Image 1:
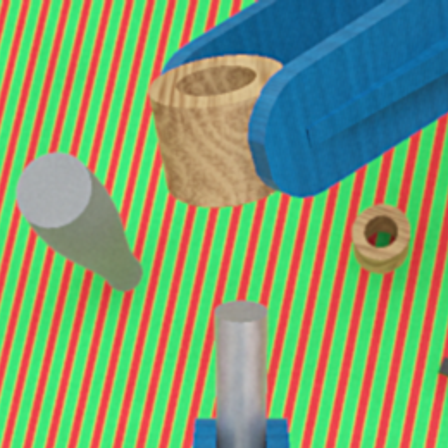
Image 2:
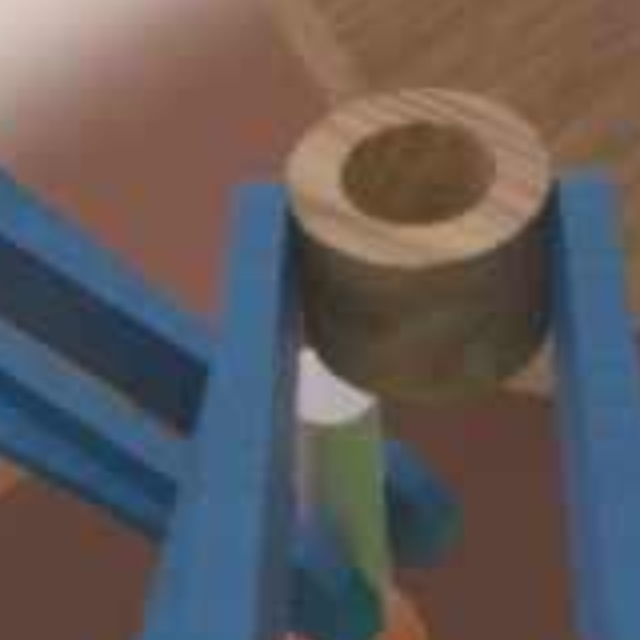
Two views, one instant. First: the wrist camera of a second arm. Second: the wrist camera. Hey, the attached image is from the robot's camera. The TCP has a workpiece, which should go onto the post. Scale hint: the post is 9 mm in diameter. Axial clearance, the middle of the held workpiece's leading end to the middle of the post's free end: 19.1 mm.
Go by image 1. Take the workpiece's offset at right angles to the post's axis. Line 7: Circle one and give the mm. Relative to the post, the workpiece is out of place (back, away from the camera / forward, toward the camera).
Back, away from the camera, 10.7 mm

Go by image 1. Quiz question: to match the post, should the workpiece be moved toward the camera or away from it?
Toward it

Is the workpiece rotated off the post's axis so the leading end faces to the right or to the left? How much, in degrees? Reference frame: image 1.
Right, 7.5 degrees

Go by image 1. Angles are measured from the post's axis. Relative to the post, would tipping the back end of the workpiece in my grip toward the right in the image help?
Yes

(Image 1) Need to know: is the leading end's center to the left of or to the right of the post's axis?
Left

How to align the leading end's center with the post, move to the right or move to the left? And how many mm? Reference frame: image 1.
Right, 1.7 mm

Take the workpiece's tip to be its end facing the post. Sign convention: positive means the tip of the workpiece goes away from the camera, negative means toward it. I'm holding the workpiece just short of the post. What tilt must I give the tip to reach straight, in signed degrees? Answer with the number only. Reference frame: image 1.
-8.4

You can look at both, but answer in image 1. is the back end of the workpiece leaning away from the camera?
no
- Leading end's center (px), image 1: [230, 178]
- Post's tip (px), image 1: [241, 311]
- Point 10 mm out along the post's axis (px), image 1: [241, 254]
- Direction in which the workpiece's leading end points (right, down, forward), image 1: [0.13, 0.74, 0.67]
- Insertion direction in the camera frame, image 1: [0.00, 0.83, 0.56]
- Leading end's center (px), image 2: [428, 313]
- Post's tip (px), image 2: [329, 382]
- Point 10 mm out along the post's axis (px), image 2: [323, 324]
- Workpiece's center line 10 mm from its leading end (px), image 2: [422, 227]
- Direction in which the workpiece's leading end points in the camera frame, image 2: [0.06, 0.73, 0.68]
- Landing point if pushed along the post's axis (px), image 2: [431, 427]
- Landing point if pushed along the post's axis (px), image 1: [231, 286]

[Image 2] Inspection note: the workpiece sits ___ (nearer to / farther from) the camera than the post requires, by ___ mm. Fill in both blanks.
Nearer to, 5.6 mm

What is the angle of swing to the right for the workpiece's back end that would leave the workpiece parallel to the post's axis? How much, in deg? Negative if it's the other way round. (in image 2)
+1.4
